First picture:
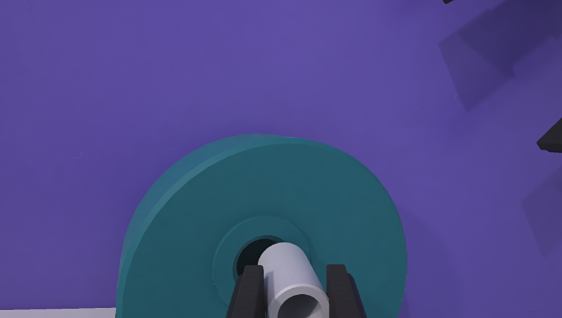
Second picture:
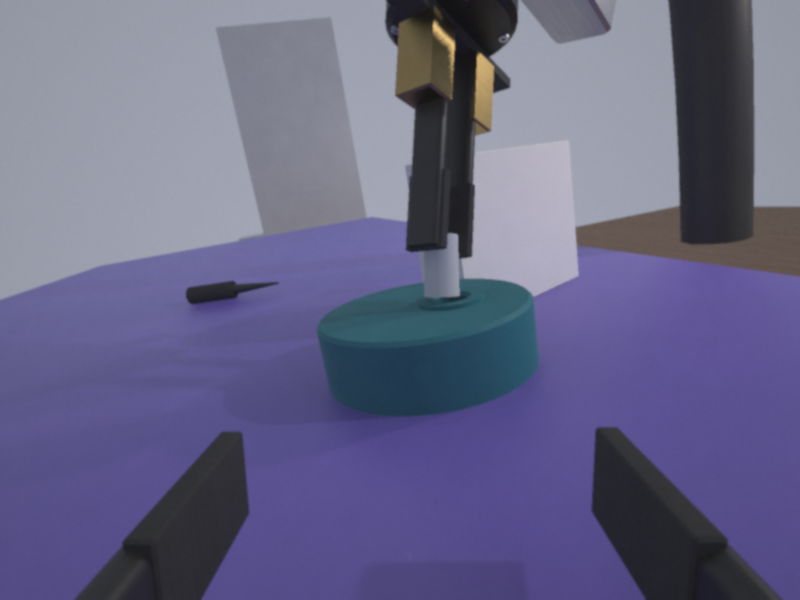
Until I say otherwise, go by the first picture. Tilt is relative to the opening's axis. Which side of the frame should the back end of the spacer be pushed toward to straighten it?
Right
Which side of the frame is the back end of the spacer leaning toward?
Left
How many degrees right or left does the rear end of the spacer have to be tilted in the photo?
13° right.
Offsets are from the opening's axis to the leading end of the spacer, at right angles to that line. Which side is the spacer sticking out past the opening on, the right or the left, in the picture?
right
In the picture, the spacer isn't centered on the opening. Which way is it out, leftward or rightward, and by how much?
Rightward, 6 mm
